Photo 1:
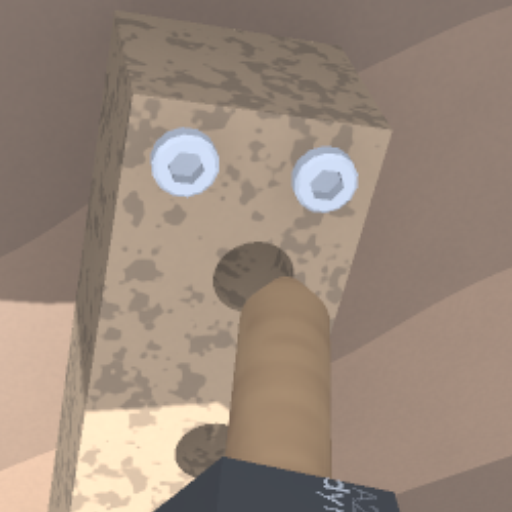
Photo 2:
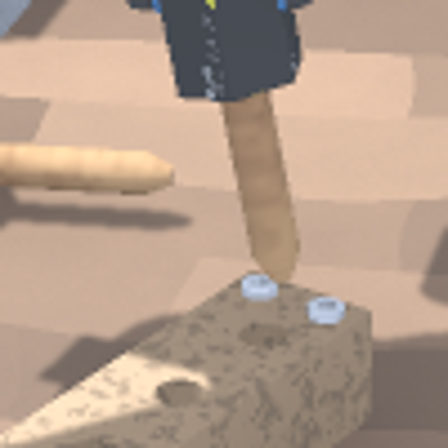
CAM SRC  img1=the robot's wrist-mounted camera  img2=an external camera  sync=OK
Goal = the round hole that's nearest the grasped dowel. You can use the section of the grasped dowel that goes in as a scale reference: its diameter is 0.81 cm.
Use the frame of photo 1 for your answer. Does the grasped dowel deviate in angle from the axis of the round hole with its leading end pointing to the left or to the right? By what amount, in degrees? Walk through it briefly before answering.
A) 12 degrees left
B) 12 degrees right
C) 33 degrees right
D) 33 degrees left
Leading end at (286, 293)
20 mm back along its center line: (279, 430)
If it were straight, that would be at (335, 432)
The difference has a component of 52.4 px to the left
At about 12.75 px/mm, that's 52.4 / 12.75 = 4.1 mm
Its tail end leans asin(4.1 / 20) = 12° that way, so its leading end points to the right
Answer: B

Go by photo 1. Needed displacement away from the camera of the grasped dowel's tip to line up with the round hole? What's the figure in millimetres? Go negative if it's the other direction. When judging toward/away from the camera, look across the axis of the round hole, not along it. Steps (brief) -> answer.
Photo 1: leading end at (286, 293), round hole at (253, 278)
Photo 2: leading end at (281, 278), round hole at (263, 335)
Let g be the gap along the axis, d the offset away from photo 1's camera, and s the offset to the right in photo 1
s ≈ 2.5 mm
In photo 1 it looks 2.3 mm out along the axis: 0.56 g + 0.83 d - 0.02 s = 2.3
In photo 2 it looks 9.5 mm out along the axis: 0.87 g - 0.49 d - 0.05 s = 9.5
Solving: g = 9.2 mm, d = -3.4 mm
Answer: +3.4

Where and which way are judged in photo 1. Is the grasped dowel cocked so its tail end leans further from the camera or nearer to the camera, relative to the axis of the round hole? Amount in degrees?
nearer, 5 degrees

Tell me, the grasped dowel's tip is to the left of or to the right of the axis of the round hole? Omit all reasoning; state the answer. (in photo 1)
right
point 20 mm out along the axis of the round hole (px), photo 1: (293, 400)
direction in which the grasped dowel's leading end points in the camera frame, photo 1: [0.04, -0.63, 0.78]
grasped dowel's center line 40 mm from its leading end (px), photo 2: (235, 50)
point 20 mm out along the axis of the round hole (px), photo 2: (264, 228)
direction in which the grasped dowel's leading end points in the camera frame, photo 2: [0.19, 0.88, 0.44]
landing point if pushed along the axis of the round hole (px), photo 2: (280, 326)
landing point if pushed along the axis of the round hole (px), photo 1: (268, 243)

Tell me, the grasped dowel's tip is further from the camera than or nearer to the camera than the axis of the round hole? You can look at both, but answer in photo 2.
further

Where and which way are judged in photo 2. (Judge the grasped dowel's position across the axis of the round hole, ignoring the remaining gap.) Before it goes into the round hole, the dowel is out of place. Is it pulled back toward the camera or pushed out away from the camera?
Pushed out

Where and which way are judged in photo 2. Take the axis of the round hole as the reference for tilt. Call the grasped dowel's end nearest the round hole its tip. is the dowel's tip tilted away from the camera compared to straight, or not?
no

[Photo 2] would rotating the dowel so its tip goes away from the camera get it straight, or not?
yes
